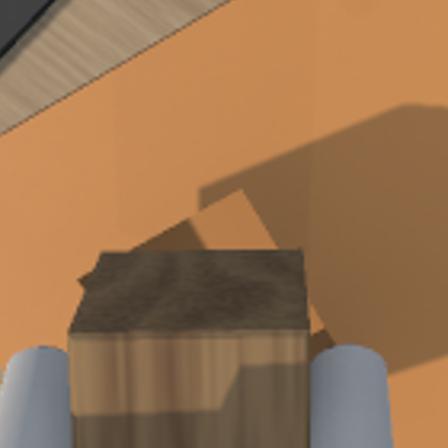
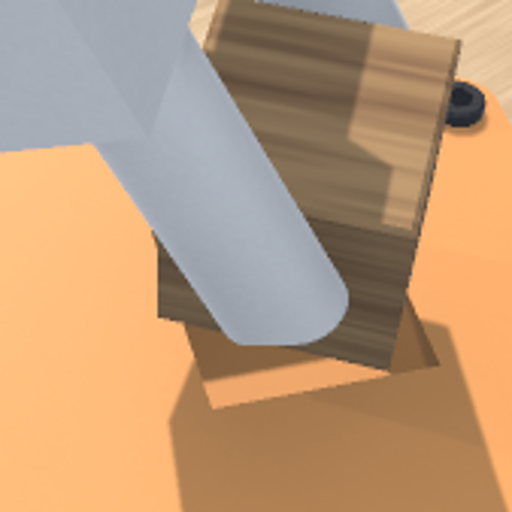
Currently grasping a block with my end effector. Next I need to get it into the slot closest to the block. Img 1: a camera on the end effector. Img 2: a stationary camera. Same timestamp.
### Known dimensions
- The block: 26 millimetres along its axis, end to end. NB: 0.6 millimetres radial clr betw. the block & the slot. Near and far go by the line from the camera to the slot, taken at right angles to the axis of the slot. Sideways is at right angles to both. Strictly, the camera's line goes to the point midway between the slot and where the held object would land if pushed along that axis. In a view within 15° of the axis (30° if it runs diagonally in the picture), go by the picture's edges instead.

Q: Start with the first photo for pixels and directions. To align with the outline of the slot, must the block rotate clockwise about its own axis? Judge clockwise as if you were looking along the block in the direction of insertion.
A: no

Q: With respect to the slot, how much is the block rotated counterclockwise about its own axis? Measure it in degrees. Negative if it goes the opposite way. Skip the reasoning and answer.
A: -30.2

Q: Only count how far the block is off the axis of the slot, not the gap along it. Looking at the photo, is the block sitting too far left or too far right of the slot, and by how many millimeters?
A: Too far right, 0.9 mm
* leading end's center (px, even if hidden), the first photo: (204, 342)
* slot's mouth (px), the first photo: (208, 316)
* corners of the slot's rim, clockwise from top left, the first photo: (77, 279), (241, 188), (341, 354), (177, 438)
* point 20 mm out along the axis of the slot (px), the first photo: (179, 380)
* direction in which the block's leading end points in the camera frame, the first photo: [-0.02, -0.20, 0.98]
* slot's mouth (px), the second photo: (290, 295)
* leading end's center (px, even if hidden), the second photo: (297, 252)
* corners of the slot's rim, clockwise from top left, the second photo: (150, 230), (361, 193), (440, 365), (212, 408)
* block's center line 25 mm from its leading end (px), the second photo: (312, 114)
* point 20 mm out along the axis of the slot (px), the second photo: (308, 178)
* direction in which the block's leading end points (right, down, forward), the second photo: [0.07, 0.57, 0.82]
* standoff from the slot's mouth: 8.9 mm
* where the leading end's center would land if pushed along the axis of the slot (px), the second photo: (289, 303)
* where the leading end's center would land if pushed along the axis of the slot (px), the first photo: (216, 315)

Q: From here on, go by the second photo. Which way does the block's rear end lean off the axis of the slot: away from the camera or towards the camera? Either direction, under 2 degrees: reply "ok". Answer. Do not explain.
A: towards

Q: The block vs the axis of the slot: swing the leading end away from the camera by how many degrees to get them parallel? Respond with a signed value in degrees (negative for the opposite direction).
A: -7.1
